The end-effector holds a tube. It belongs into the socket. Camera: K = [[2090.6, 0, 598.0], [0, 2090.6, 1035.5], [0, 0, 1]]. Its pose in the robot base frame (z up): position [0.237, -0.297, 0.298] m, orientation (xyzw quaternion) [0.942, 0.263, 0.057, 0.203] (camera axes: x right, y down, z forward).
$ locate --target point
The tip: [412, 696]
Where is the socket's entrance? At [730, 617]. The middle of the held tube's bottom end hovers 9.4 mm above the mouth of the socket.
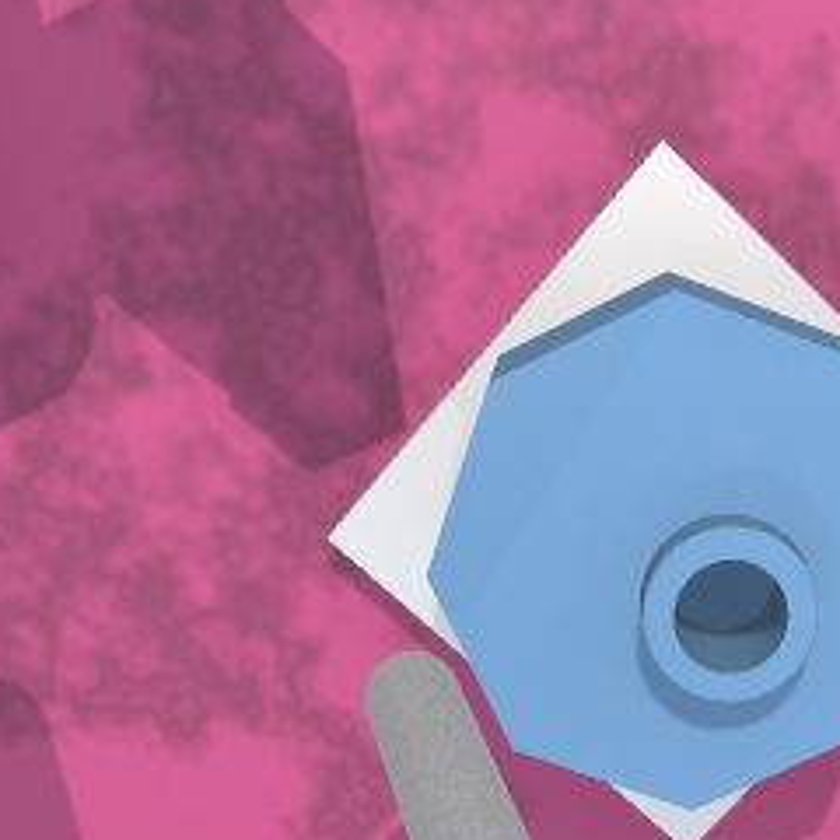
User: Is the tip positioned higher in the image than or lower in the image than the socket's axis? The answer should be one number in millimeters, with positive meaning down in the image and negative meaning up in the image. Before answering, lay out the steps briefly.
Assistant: Tip at [412, 696], socket at [730, 617]
Gap along the axis ≈ 9.4 mm
Pushed straight in, it lands at [418, 676]
Its miss has a component of 58.9 px down in the image
Scale that way ≈ 8.09 px/mm
Offset = 58.9 / 8.09 = 7.3 mm
Final answer: 7.3
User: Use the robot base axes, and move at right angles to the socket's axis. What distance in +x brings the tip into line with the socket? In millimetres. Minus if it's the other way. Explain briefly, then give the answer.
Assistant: Move right ≈ 38.2 mm, along [0.86, 0.52, 0.00]
Move down in the image ≈ -7.3 mm, along [0.52, -0.86, 0.00]
x: 38.2 × 0.86 + -7.3 × 0.52 = 29.1 mm
Final answer: 29.1
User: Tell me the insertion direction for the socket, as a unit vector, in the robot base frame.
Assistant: [0.00, 0.00, -1.00]
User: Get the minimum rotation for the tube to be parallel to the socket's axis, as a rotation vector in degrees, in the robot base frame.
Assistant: [2, -13, 0]
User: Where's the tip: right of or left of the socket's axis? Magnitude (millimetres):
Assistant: Left, 38.2 mm
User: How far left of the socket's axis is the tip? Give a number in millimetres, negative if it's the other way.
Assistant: 38.2
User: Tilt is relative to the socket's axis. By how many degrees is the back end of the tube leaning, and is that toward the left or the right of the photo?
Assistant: 12°, toward the right.
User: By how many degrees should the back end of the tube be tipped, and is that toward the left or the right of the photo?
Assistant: 12°, toward the left.
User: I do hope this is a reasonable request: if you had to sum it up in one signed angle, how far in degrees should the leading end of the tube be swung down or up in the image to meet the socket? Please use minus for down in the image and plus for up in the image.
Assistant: -5°
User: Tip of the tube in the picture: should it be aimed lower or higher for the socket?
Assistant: lower
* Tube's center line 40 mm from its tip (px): [464, 829]
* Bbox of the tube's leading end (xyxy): [364, 650, 459, 741]
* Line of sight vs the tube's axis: 21°
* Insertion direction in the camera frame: [0.00, -0.41, 0.91]
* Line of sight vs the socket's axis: 13°
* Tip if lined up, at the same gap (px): [735, 635]
